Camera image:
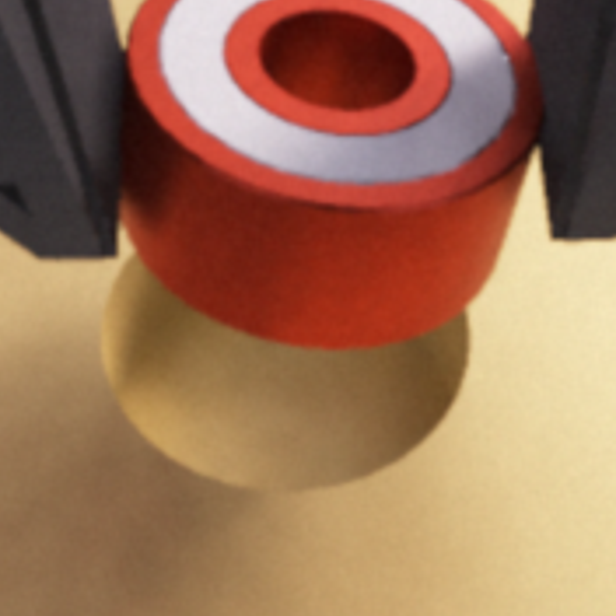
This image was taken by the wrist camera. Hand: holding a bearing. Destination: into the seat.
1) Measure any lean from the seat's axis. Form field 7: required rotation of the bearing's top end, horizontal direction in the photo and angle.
Left, 7°

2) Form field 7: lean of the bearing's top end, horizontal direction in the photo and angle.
Right, 7°

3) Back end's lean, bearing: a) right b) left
a

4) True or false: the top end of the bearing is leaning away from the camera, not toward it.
True

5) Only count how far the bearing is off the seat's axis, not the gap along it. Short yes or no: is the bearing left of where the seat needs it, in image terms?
No

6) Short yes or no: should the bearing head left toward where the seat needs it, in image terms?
Yes

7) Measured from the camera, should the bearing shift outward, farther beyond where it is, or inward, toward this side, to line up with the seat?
Inward

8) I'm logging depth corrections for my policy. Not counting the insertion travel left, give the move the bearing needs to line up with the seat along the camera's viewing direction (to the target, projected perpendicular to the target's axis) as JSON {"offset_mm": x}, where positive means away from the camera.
{"offset_mm": -1.4}

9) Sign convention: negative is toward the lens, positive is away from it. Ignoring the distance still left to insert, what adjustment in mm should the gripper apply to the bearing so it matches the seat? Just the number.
-1.4
